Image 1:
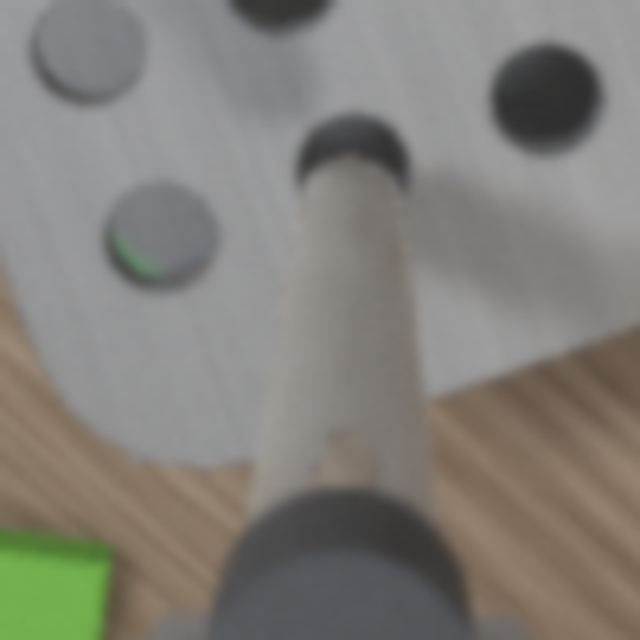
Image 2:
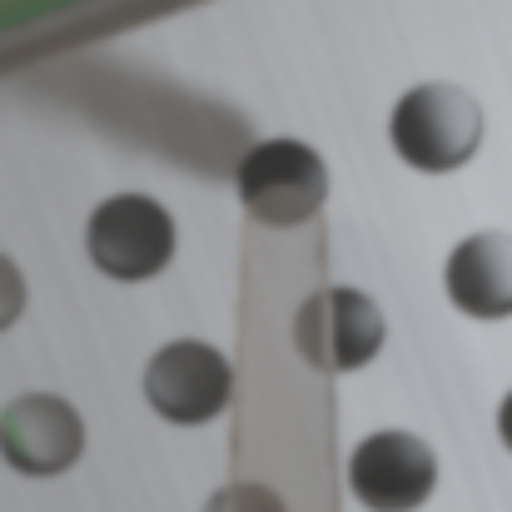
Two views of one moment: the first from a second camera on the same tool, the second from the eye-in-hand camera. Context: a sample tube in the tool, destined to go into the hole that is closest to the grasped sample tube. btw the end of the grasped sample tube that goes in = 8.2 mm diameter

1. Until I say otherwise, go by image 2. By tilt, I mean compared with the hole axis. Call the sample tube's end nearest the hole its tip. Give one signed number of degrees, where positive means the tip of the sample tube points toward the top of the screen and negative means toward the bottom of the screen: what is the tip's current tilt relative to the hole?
8.3
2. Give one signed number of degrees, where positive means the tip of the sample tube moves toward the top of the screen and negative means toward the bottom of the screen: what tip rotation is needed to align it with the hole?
-8.3
